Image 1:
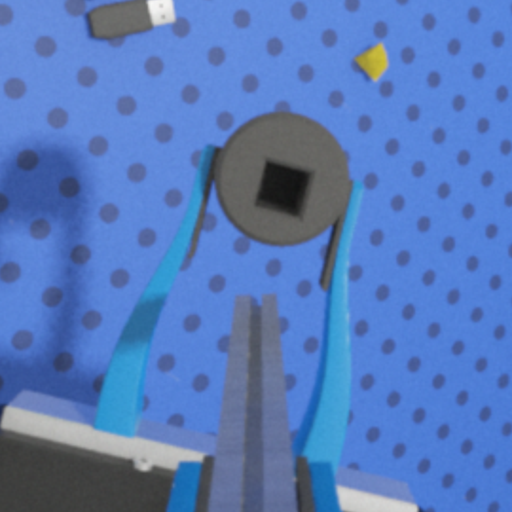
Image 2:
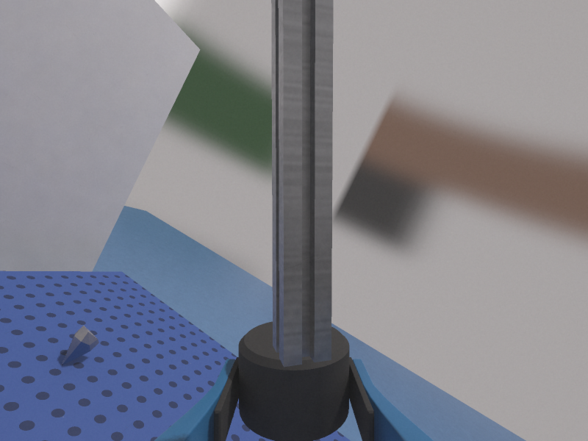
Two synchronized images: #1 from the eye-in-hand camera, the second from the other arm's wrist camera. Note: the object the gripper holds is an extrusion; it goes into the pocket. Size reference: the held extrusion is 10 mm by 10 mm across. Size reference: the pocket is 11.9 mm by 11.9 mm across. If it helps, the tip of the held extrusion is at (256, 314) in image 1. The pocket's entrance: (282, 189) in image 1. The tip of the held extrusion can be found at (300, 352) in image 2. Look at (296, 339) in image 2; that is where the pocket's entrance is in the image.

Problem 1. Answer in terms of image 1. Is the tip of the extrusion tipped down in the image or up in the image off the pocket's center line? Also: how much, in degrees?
up, 0.3 deg
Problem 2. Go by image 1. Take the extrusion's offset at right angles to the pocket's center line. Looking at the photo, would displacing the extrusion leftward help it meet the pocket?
No
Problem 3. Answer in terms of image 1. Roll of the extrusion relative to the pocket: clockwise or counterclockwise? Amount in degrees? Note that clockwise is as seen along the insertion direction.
counterclockwise, 17.4 deg
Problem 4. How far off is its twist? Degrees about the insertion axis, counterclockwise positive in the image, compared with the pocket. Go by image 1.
+17.4
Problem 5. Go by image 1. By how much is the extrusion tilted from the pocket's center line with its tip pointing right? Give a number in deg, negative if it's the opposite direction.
0.0
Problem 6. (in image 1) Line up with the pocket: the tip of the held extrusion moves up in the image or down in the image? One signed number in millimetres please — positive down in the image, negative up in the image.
-29.3
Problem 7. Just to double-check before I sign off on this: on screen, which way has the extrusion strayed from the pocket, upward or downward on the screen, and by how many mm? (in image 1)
Downward, 29.3 mm
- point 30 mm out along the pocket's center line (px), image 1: (286, 202)
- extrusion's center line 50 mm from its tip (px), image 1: (256, 384)
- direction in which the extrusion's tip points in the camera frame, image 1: [-0.01, -0.03, 1.00]
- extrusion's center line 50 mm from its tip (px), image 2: (300, 115)
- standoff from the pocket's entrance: 10.1 mm
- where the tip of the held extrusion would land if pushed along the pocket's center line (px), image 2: (300, 398)
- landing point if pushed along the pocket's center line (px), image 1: (256, 304)
